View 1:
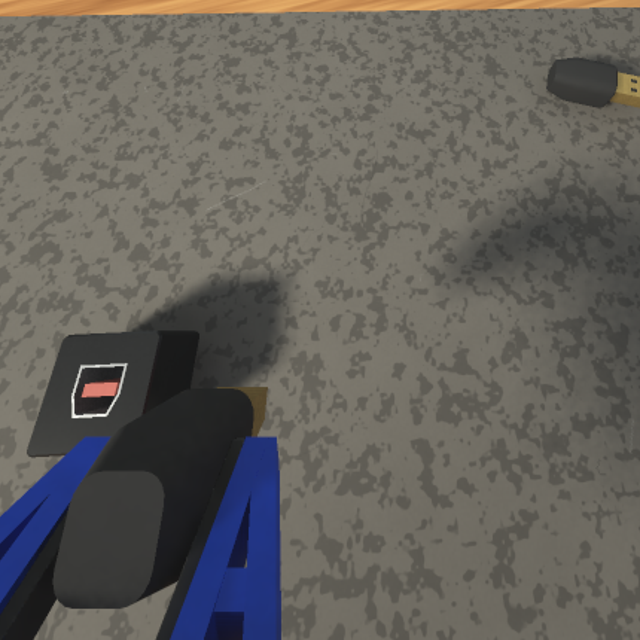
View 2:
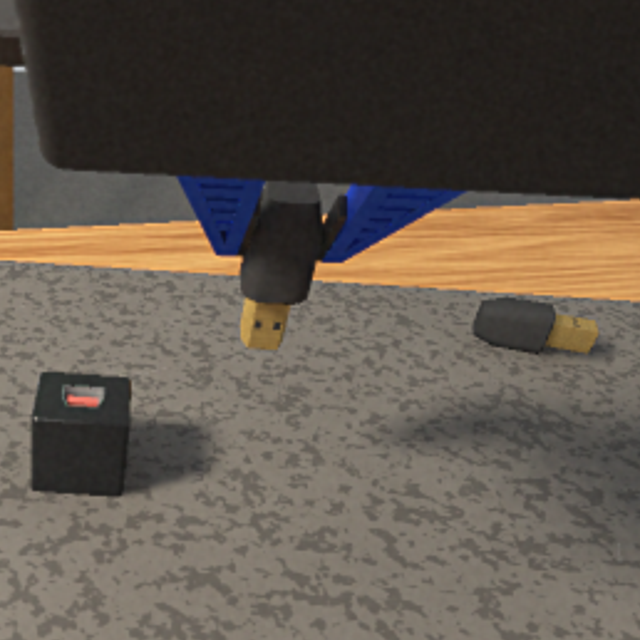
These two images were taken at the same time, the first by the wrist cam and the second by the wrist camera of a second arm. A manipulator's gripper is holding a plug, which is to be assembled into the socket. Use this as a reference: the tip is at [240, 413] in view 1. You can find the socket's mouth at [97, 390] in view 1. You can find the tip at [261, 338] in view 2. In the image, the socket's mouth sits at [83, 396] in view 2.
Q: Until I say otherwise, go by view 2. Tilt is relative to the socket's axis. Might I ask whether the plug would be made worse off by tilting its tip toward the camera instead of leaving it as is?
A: No
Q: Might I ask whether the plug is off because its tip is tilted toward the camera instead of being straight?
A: No
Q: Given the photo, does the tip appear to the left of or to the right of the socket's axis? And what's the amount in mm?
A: Right, 34.3 mm
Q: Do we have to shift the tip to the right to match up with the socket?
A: No
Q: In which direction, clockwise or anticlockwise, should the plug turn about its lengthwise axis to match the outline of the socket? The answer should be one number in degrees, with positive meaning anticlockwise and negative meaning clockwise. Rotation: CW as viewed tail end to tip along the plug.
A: 2
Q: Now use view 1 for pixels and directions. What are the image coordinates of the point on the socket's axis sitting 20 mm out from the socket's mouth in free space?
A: [13, 406]
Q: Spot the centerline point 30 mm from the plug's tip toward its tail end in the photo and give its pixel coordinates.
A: [114, 532]
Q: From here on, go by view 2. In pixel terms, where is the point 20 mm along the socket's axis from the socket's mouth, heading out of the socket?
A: [88, 310]
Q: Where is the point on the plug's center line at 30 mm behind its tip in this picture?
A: [292, 193]
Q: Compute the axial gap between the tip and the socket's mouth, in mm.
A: 17.7 mm
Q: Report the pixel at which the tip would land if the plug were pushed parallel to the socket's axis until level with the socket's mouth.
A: [245, 414]
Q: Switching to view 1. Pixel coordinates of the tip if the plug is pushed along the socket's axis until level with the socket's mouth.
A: [270, 397]
